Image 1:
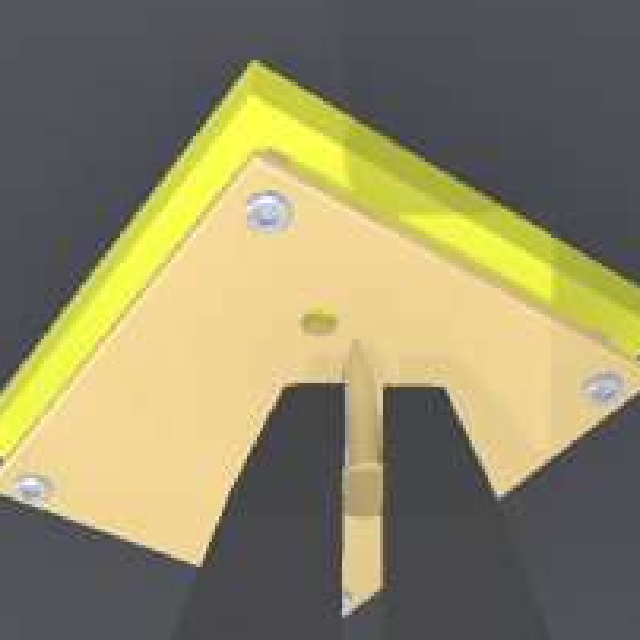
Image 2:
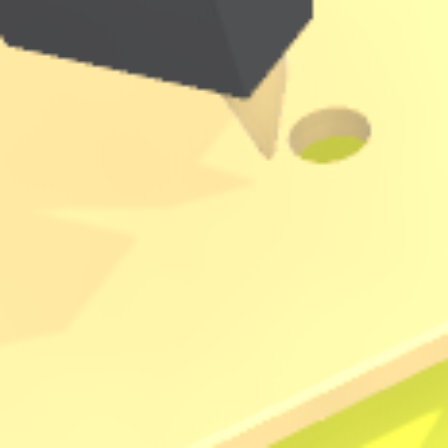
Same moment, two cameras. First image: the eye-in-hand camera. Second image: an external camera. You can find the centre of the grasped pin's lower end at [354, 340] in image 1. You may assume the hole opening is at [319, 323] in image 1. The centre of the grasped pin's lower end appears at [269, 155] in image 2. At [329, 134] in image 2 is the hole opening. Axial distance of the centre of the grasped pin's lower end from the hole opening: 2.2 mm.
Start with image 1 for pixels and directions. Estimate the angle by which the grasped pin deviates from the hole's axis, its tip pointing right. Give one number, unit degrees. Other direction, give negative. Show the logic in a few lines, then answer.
Tip at [354, 340]
20 mm back along its center line: [364, 455]
If it were straight, that would be at [358, 456]
The difference has a component of 5.5 px right
At about 8.14 px/mm, that's 5.5 / 8.14 = 0.7 mm
Its tail end leans asin(0.7 / 20) = 2° that way, so its tip points left
Final answer: -2

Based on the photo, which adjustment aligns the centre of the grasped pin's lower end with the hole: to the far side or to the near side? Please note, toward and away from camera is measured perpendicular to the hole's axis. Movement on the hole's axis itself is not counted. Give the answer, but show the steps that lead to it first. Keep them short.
Image 1: tip at [354, 340], hole at [319, 323]
Image 2: tip at [269, 155], hole at [329, 134]
Let g be the gap along the axis, d the offset away from image 1's camera, and s the offset to the right in image 1
s ≈ 4.7 mm
In image 1 it looks 2.3 mm out along the axis: 0.7 g + 0.71 d - 0.01 s = 2.3
In image 2 it looks -3.6 mm across the axis (right is positive): -0.83 d - 0.56 s = -3.6
Solving: g = 2.2 mm, d = 1.2 mm
Final answer: Near side

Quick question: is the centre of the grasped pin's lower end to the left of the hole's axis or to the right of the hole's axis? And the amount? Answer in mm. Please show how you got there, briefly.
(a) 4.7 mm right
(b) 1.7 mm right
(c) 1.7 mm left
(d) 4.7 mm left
Tip at [354, 340], hole at [319, 323]
Gap along the axis ≈ 2.2 mm
Pushed straight in, it lands at [353, 328]
Its miss has a component of 34.6 px right
Scale that way ≈ 7.37 px/mm
Offset = 34.6 / 7.37 = 4.7 mm
Final answer: a
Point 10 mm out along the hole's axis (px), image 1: [319, 377]
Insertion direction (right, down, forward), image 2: [0.04, 0.78, 0.62]
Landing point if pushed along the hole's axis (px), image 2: [274, 183]

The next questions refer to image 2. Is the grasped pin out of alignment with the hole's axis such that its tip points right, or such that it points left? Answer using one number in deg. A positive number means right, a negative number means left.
1

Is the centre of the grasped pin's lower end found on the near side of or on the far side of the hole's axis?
Near side

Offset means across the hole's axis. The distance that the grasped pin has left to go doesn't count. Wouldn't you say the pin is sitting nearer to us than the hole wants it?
Yes
